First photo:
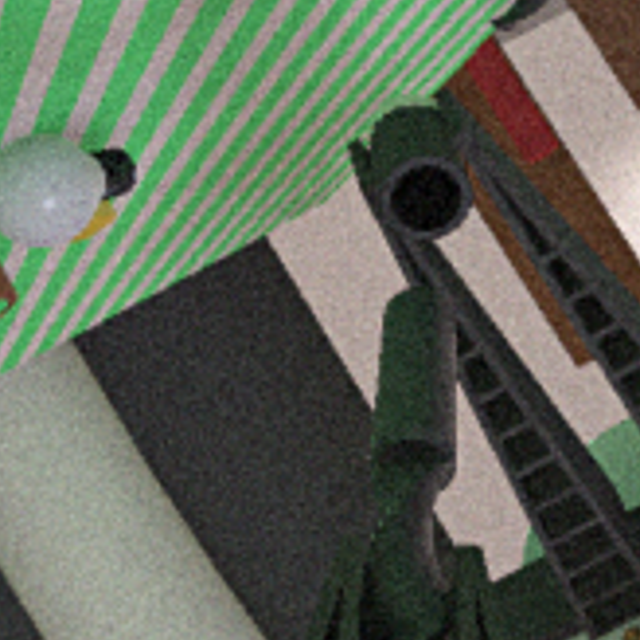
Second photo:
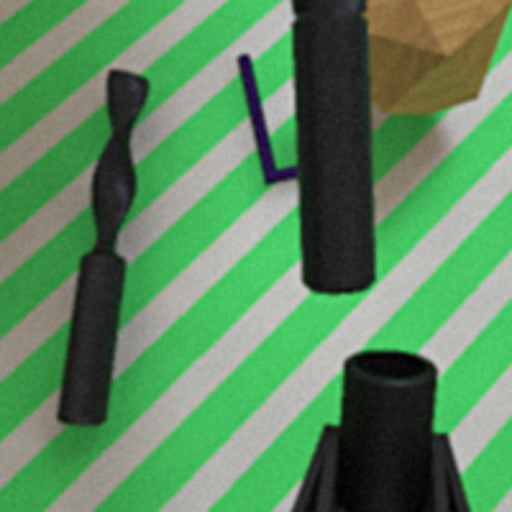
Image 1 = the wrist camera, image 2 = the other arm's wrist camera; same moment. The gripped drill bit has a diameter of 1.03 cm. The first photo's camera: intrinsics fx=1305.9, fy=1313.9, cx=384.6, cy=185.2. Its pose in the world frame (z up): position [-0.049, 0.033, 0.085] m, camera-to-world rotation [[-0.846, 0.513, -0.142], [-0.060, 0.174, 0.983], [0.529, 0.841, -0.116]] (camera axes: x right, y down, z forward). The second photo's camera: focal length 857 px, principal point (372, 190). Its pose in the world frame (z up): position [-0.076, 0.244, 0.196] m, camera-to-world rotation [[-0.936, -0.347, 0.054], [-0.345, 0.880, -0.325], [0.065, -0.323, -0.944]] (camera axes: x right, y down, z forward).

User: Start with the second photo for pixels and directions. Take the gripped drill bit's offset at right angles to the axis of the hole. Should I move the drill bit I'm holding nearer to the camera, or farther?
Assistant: I should move it farther.
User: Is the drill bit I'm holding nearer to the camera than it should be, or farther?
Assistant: It's nearer than it should be.
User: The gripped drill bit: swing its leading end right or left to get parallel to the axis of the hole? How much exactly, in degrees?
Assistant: 6° left
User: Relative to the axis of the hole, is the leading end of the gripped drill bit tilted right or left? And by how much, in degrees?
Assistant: 6° right
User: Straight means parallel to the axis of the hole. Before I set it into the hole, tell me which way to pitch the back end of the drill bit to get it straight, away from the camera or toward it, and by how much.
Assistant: Toward the camera by 3°
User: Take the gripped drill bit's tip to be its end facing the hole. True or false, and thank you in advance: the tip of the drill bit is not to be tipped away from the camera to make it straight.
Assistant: False
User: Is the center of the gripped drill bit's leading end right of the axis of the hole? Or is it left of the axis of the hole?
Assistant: left
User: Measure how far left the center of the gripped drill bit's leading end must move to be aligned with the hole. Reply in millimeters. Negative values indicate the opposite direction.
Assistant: -8.1
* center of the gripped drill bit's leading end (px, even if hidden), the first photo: (419, 315)
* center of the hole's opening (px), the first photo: (426, 198)
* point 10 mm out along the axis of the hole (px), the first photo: (433, 227)
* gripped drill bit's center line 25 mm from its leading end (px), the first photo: (415, 412)
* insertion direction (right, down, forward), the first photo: [-0.07, -0.39, 0.92]
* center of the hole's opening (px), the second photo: (391, 364)
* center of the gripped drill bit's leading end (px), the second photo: (339, 288)
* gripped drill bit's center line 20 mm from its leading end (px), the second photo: (334, 141)
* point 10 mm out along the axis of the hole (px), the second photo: (396, 300)
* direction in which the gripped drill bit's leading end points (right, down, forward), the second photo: [0.03, 0.99, 0.10]
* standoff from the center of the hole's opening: 13.7 mm
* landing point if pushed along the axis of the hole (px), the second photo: (333, 383)
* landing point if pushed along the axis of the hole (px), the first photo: (410, 271)
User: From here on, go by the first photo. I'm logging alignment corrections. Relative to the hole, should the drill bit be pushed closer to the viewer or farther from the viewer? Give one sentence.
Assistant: It should be pushed closer to the viewer.
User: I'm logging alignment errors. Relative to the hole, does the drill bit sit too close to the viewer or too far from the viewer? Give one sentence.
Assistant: It sits too far from the viewer.
